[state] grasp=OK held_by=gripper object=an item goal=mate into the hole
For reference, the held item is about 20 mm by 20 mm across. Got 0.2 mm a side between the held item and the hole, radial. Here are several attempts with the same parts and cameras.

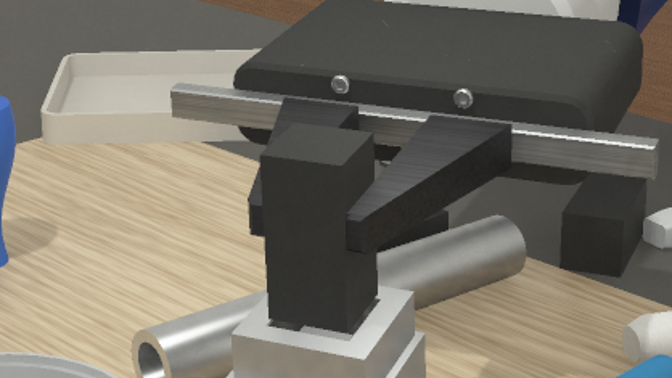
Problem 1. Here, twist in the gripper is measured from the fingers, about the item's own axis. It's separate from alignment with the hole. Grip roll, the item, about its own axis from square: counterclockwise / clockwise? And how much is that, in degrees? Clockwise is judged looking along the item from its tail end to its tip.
0°
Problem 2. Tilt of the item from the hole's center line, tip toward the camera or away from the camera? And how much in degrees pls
0°
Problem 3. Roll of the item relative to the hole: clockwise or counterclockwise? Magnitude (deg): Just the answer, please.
0°
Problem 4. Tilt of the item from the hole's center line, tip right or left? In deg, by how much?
0°

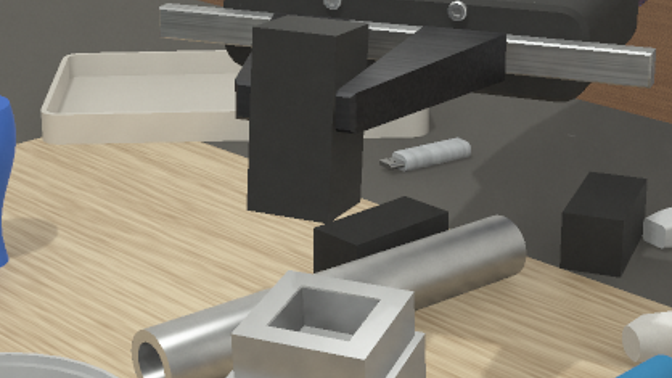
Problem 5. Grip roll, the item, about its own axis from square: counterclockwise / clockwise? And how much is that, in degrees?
0°
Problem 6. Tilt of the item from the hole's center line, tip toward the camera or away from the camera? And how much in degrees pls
toward, 9°
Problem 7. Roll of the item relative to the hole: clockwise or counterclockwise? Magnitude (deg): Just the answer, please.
0°
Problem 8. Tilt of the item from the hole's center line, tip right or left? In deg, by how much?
left, 5°

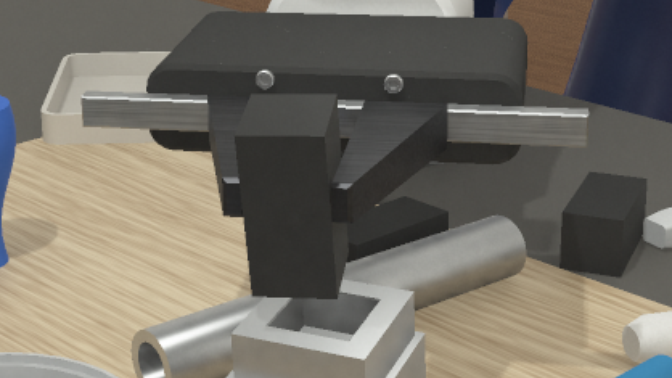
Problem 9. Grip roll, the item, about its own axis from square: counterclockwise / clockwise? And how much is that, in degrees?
0°
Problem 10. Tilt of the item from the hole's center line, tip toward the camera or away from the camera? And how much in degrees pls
away, 5°
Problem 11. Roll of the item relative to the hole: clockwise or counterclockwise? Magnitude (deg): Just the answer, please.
counterclockwise, 14°
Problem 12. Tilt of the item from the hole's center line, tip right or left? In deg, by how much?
right, 2°

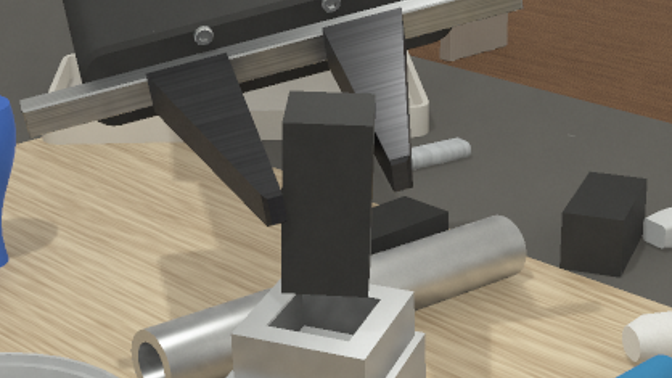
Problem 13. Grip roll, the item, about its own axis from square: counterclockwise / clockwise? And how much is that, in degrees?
clockwise, 16°
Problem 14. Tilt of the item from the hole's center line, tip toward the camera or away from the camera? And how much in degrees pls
0°
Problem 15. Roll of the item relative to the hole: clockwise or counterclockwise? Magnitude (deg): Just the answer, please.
counterclockwise, 19°
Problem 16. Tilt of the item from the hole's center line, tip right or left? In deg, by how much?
left, 3°

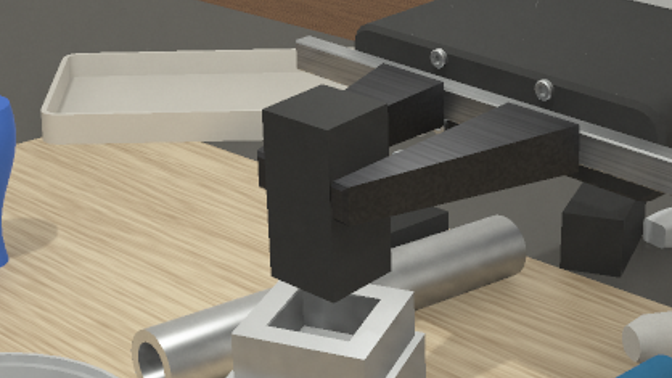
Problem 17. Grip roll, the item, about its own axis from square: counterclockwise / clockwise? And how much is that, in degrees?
counterclockwise, 4°
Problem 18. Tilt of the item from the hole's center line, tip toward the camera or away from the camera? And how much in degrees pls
0°
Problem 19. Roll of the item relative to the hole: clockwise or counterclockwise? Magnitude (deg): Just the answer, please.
clockwise, 20°
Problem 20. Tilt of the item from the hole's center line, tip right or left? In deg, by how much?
0°

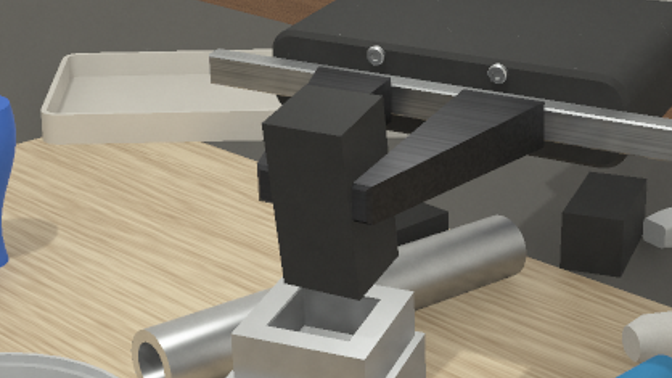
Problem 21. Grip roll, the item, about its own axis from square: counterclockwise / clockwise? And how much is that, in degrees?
0°
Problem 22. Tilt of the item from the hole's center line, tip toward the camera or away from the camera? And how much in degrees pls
away, 5°
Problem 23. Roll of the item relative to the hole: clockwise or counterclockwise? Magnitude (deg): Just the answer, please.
clockwise, 7°
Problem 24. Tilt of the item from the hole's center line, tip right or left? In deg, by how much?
right, 4°

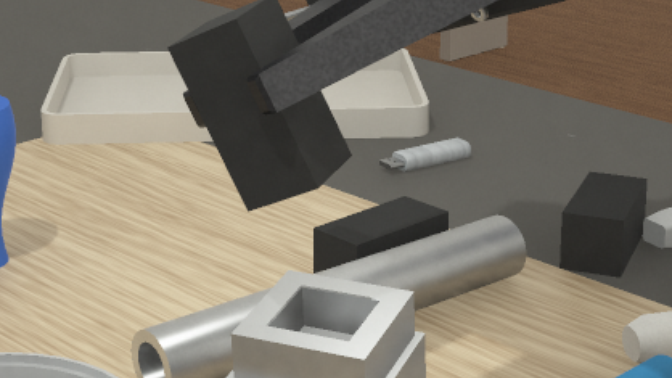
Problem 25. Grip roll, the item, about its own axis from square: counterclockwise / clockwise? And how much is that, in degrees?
counterclockwise, 27°
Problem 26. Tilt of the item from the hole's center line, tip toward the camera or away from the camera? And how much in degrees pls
toward, 12°
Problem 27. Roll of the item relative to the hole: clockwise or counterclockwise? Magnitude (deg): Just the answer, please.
0°
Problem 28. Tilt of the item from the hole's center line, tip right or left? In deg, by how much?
right, 23°

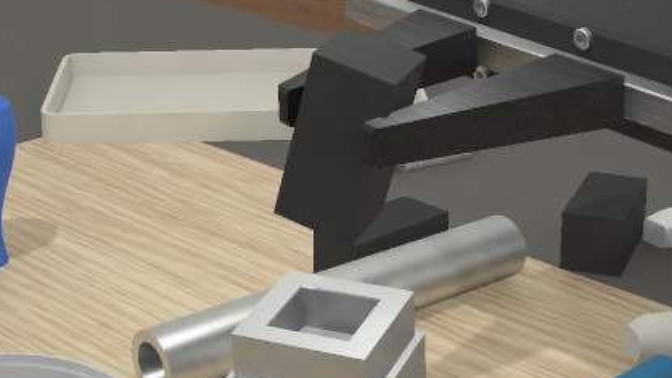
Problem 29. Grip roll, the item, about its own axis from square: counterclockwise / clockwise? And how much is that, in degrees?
counterclockwise, 30°
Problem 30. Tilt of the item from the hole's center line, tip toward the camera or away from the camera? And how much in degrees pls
away, 6°
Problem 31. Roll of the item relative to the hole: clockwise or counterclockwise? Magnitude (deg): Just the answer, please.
clockwise, 1°
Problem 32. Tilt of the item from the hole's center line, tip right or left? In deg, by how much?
left, 15°
